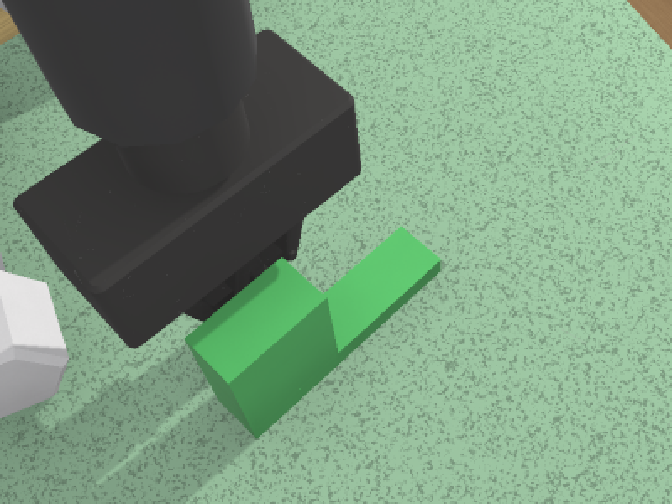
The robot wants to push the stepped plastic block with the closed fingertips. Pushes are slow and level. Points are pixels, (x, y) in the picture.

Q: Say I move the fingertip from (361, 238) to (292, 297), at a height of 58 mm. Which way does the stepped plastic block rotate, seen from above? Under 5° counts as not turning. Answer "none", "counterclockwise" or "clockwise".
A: none
